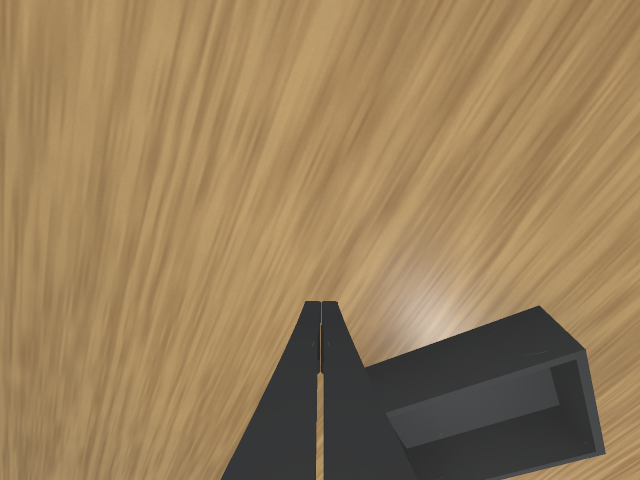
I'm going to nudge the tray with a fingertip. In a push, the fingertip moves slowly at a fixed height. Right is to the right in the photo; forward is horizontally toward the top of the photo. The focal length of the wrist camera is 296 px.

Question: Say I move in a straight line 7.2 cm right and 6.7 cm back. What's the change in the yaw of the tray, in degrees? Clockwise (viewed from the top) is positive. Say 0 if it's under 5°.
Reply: 0
